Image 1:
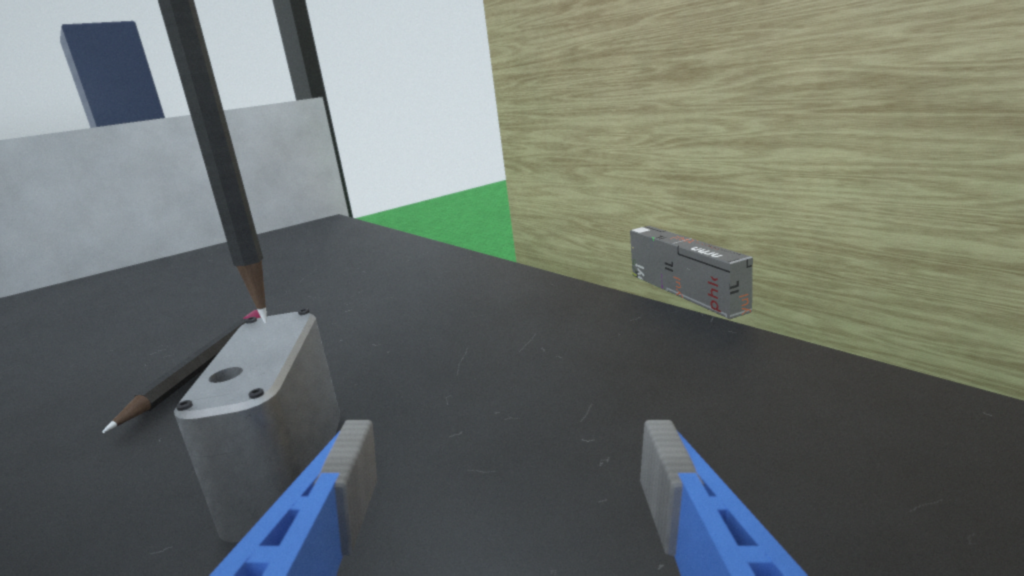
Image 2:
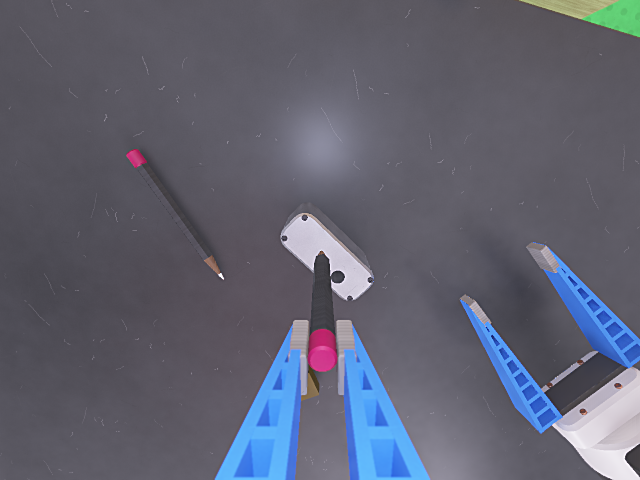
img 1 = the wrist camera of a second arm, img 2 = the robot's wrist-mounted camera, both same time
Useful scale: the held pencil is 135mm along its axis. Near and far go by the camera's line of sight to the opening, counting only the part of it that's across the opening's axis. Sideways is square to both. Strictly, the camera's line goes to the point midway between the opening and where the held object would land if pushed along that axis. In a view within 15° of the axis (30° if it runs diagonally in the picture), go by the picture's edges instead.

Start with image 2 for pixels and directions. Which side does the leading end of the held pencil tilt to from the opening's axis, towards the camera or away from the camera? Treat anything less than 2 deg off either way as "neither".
neither

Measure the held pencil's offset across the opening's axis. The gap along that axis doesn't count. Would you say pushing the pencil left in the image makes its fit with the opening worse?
Yes

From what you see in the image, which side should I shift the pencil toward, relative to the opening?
The right

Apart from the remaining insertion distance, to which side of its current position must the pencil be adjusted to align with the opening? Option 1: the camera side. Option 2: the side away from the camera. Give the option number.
2

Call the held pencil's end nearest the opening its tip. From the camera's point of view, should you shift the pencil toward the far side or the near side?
The far side
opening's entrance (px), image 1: [225, 374]
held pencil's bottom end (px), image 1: [265, 322]
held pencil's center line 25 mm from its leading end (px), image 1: [249, 262]
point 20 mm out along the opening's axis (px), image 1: [209, 323]
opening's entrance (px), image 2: [337, 277]
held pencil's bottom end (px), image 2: [321, 250]
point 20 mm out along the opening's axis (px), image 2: [339, 287]
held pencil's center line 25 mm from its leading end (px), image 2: [321, 261]
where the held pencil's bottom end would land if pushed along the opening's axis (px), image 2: [321, 247]
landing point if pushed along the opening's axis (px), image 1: [270, 339]
